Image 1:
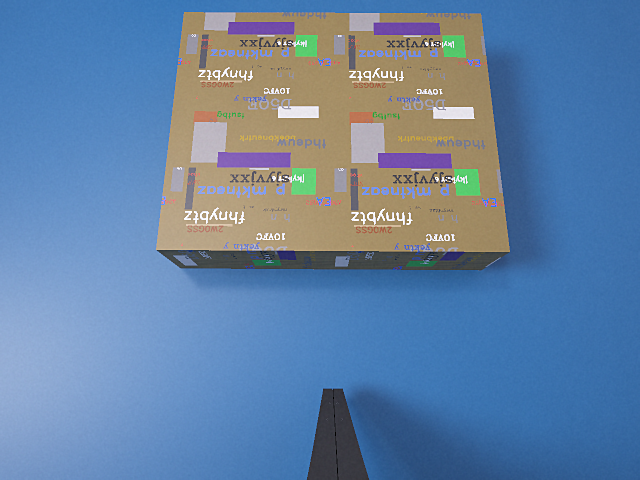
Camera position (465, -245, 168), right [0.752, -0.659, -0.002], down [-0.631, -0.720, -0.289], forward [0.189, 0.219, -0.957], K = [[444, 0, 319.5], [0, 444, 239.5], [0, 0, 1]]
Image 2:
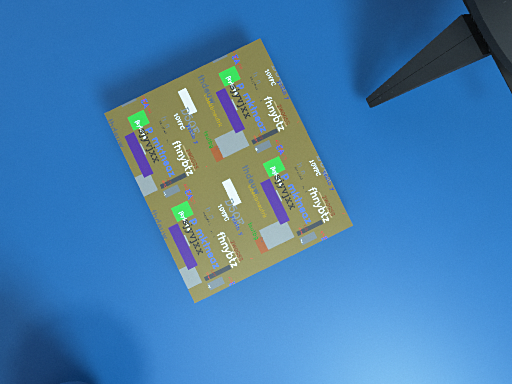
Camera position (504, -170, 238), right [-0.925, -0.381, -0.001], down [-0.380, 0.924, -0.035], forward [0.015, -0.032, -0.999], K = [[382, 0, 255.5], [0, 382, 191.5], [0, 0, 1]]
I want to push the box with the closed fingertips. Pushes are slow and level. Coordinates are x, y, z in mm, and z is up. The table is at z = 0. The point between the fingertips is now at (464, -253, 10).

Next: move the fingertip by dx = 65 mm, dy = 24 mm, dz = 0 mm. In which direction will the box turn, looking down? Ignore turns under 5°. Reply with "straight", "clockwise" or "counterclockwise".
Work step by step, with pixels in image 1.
The push goes from (332, 392) to (419, 221).
In image 1, it goes mostly up.
The center of mass is at (331, 140).
The push's line passes right of the center of mass.
Pushing up, right of the center of mass, turns it counterclockwise.
Answer: counterclockwise
